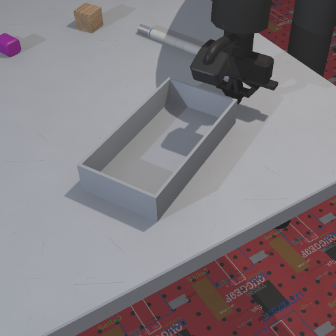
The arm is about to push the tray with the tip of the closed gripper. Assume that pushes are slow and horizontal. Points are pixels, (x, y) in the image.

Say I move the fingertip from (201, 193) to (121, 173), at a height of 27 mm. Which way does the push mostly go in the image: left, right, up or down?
left

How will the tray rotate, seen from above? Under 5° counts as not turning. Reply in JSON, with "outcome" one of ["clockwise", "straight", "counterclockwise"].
{"outcome": "clockwise"}
